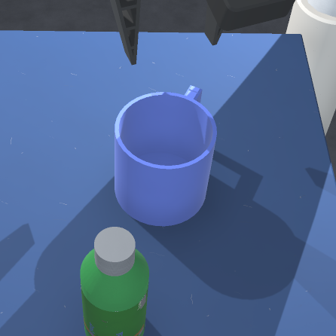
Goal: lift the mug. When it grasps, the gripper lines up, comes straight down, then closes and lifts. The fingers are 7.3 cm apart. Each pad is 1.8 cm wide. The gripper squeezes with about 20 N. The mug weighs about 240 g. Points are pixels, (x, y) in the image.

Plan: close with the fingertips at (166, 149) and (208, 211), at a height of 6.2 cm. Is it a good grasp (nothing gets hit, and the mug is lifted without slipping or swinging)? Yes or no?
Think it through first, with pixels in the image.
Way in: clear.
The fingers overlap it by 2.3 cm from their tips.
Width at the pads: 0.4 cm
Once gripped, the pads press on it about 10° from head-on.
Weight: about 240 g
Center of mass: (165, 160), 4.5 cm horizontally from the middle of where it's gripped
The pads can hold that.
Answer: Yes
